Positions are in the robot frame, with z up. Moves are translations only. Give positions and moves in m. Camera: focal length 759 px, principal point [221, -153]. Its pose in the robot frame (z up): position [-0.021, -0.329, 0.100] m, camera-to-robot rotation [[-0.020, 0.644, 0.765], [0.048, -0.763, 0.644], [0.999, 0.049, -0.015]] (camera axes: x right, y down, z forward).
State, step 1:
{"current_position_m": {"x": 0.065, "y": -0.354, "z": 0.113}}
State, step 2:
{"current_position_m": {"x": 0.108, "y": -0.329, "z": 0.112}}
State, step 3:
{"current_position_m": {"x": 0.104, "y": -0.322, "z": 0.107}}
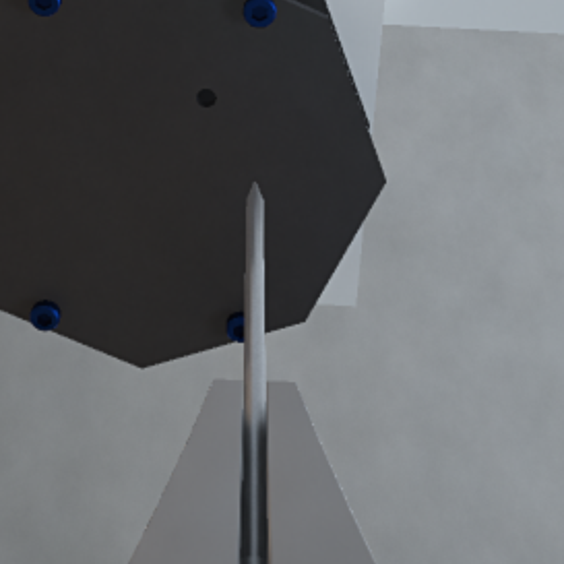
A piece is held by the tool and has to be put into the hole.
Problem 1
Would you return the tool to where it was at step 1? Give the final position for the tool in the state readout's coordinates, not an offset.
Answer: {"x": 0.065, "y": -0.354, "z": 0.113}

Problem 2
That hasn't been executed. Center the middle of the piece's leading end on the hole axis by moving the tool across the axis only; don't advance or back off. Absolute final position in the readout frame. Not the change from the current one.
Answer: {"x": 0.100, "y": -0.319, "z": 0.097}
